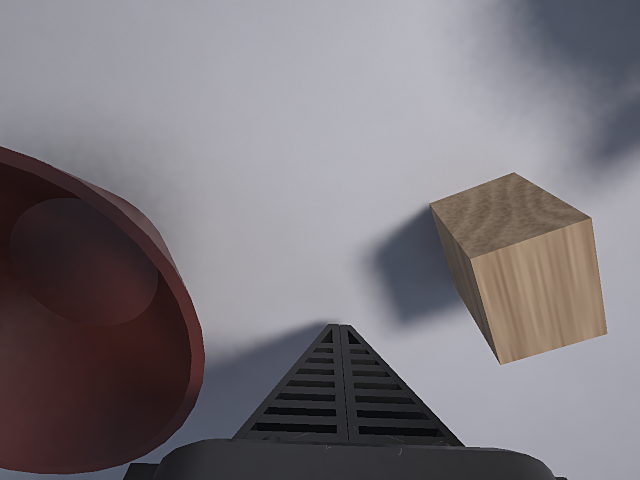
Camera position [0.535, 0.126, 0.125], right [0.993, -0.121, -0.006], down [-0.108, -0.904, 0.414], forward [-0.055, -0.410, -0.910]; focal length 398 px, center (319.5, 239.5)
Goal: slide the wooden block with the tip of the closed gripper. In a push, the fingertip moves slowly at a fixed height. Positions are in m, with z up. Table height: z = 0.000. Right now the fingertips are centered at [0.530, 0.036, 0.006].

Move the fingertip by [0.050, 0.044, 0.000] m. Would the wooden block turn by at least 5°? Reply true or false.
true
